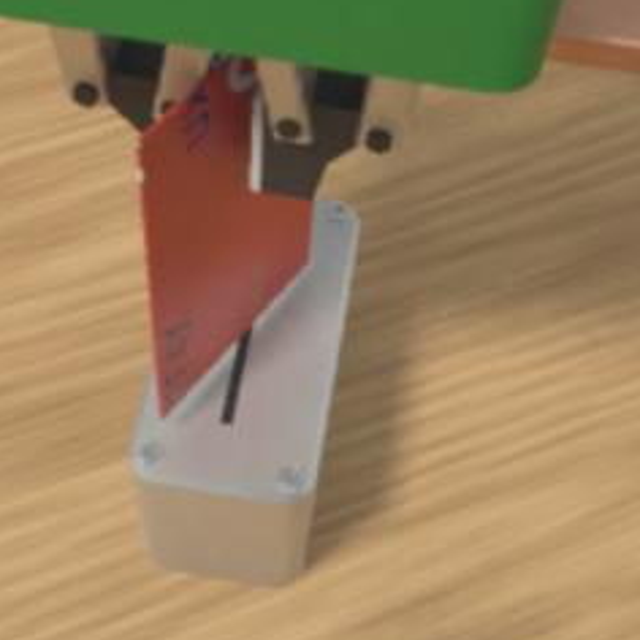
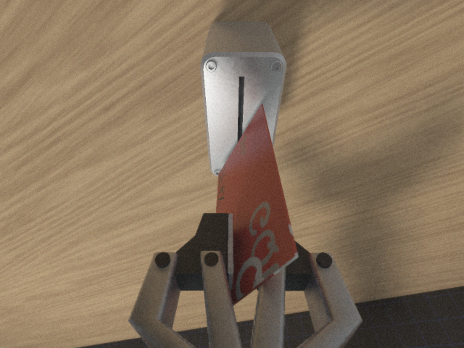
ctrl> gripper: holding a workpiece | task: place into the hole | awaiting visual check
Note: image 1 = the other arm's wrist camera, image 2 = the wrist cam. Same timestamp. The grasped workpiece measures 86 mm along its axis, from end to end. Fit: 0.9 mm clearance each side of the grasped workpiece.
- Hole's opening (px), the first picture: (249,318)
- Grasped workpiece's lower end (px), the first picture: (237,338)
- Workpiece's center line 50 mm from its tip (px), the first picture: (239,190)
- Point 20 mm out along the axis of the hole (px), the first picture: (249,271)
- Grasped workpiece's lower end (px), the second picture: (238,143)
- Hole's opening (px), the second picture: (240,124)
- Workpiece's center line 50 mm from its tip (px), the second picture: (240,208)
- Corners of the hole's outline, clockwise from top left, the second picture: (238,76), (244,76), (241,160), (236,160)
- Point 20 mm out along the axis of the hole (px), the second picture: (241,146)
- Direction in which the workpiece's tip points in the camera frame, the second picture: [0.00, -0.66, 0.75]
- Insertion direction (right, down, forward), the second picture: [0.00, -0.71, 0.70]
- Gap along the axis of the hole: 5.5 mm
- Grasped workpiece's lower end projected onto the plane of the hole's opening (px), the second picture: (237,137)
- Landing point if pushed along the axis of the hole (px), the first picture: (237,350)
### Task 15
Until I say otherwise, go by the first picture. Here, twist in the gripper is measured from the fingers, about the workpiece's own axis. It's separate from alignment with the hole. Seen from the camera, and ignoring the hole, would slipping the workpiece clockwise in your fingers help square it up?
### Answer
No
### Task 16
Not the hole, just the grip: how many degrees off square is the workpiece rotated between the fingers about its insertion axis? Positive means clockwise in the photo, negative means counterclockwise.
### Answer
26°
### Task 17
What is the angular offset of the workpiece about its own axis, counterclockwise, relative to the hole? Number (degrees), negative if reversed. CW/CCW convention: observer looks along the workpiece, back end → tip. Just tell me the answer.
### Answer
-26
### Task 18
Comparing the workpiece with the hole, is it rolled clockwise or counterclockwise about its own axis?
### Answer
Clockwise
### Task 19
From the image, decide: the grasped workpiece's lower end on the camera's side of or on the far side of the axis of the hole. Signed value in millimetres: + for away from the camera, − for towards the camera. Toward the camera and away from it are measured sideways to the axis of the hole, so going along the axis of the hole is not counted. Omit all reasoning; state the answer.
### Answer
-8.5
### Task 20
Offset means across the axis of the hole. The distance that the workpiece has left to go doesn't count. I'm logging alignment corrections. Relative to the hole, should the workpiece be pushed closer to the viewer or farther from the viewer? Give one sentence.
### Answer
It should be pushed farther from the viewer.
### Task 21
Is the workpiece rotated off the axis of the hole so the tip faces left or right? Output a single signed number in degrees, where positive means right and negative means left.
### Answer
-1
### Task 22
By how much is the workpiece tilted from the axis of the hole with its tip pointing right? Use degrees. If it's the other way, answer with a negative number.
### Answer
-1
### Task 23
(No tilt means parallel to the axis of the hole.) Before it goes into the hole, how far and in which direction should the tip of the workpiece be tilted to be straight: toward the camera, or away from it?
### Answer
4° away from the camera
